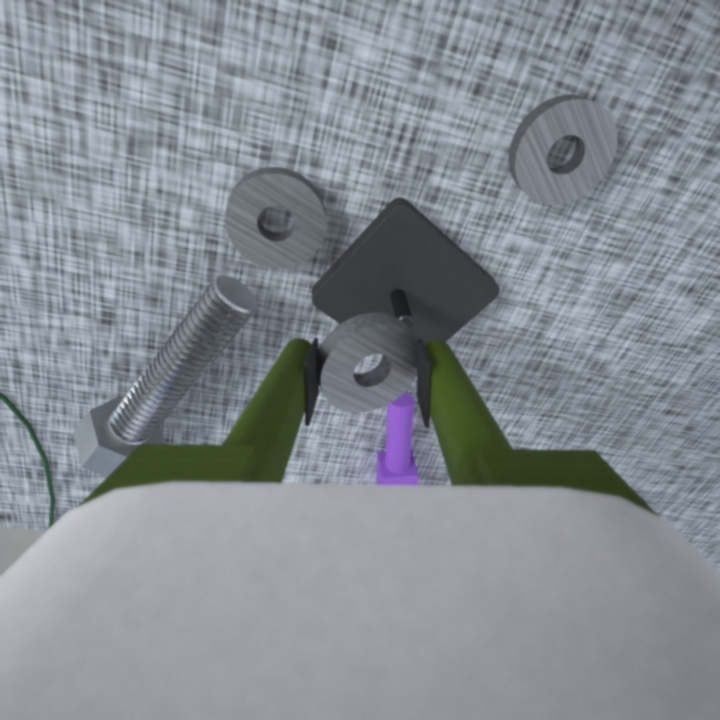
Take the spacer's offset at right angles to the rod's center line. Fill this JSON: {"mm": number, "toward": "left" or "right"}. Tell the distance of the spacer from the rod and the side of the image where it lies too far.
{"mm": 17.2, "toward": "left"}
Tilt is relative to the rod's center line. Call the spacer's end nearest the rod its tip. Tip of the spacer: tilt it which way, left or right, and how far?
15° to the right
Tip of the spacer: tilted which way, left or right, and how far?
15° to the left
